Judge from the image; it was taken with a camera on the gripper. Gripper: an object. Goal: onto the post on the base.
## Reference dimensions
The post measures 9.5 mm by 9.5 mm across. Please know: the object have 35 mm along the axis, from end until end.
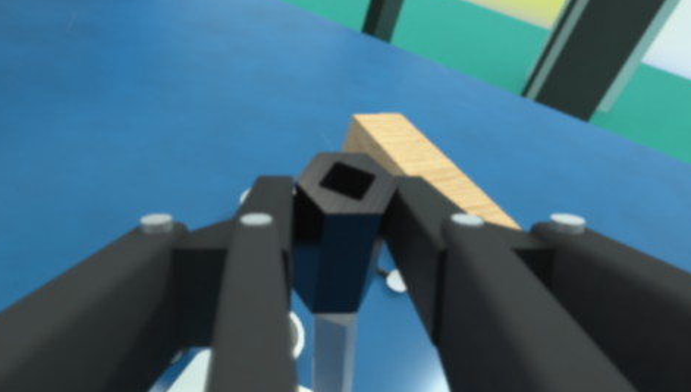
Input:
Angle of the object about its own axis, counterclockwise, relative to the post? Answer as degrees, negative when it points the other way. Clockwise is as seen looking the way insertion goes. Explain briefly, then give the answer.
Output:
Across its leading end, its midline runs from [296, 267] to [365, 297]
Matched to the post, that would run from [296, 268] to [365, 297]
So it's rolled about 1° clockwise
So: -1
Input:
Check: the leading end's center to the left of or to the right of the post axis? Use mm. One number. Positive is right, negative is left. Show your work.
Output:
Leading end at [330, 282], post at [336, 308]
Gap along the axis ≈ 8.7 mm
Pushed straight on, it lands at [329, 306]
Its miss has a component of 7.1 px left
Scale that way ≈ 3.76 px/mm
Offset = 7.1 / 3.76 = 1.9 mm
So: -1.9
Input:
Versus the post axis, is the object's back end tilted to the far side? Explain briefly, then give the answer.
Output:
If it were straight, the object would be seen about 48° from end-on
It's seen about 38° from end-on
Its back end leans 48 - 38 = 10° to the near side, so its leading end points to the far side
So: No
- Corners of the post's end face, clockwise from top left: [326, 292], [359, 302], [346, 326], [312, 315]
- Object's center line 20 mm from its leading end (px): [339, 229]
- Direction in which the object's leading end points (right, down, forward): [-0.07, 0.75, 0.66]
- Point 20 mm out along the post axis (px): [339, 249]
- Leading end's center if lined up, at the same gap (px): [337, 284]
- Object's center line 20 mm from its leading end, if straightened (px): [332, 218]
